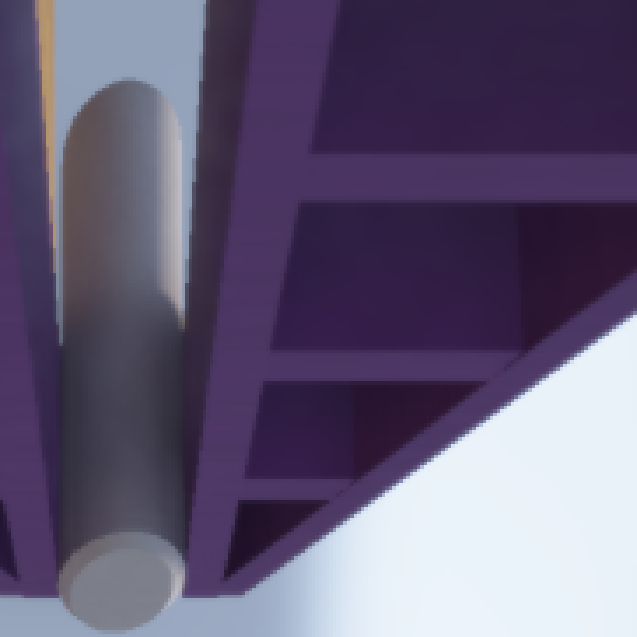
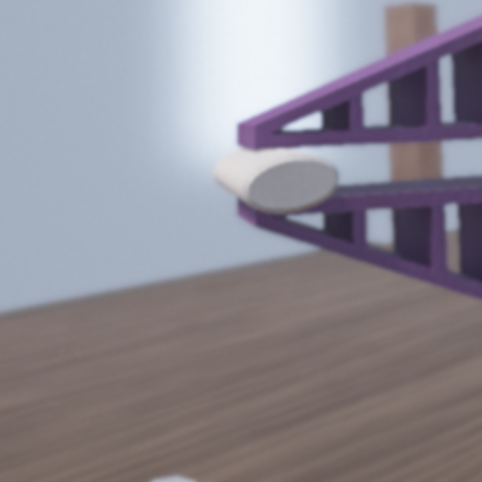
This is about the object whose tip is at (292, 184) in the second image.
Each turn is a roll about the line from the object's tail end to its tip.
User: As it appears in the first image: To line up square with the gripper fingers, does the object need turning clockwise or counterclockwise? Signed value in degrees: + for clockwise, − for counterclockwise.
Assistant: -7
